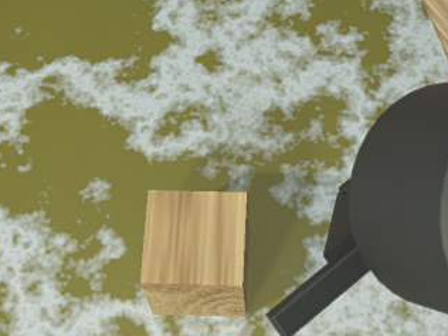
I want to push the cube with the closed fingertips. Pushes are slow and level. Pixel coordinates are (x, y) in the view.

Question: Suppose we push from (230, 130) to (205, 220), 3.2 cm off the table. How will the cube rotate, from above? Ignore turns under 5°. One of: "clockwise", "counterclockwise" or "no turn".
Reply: no turn

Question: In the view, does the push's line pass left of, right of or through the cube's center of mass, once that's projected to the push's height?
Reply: Through it

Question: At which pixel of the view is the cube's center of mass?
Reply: (198, 255)

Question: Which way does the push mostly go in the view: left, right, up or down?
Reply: down
